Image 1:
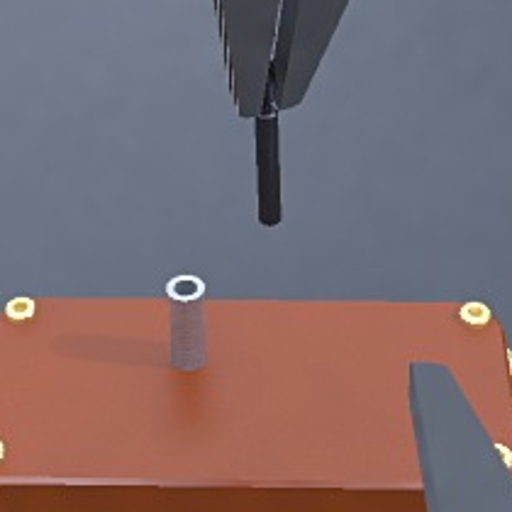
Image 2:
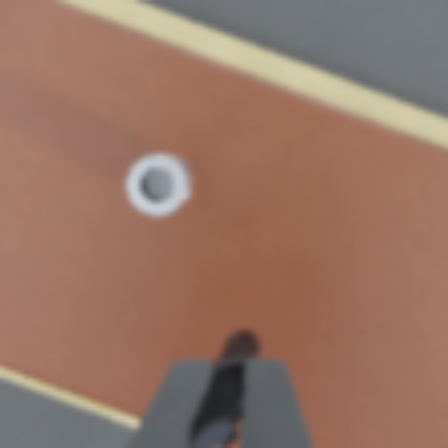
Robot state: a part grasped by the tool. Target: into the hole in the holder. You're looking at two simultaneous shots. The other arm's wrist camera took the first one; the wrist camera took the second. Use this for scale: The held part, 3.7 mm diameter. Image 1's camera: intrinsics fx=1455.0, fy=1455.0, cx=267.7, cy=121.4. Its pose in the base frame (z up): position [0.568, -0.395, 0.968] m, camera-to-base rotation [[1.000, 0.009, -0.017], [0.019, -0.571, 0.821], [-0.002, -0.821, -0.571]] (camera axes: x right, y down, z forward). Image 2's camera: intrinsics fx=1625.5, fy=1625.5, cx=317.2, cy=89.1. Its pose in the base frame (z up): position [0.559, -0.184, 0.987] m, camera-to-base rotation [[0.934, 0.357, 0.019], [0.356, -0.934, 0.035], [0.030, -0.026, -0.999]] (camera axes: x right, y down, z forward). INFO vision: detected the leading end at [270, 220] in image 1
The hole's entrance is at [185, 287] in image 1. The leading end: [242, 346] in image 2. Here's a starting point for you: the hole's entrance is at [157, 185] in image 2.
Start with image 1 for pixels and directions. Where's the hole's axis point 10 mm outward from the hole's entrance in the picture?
[183, 245]

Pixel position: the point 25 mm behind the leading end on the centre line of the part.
[265, 96]

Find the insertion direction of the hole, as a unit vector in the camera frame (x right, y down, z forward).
[0.00, 0.82, 0.57]

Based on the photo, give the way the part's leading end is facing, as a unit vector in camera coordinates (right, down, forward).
[0.03, 0.81, 0.58]

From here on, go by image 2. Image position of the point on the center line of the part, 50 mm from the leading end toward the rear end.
[211, 439]

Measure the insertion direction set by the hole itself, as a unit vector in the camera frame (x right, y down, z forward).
[-0.03, 0.03, 1.00]

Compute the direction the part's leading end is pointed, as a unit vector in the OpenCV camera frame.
[0.00, 0.02, 1.00]

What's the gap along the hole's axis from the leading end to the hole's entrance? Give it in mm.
24.9 mm

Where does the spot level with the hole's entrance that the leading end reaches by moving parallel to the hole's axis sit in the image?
[246, 319]

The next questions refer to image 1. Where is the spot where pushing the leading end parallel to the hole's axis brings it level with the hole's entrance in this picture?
[270, 331]

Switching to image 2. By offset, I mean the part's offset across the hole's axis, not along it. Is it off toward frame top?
No

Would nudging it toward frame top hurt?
No

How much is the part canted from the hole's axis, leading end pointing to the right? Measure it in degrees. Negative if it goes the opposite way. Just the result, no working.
+2

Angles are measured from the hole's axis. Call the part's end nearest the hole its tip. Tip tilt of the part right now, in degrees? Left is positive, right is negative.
-2°
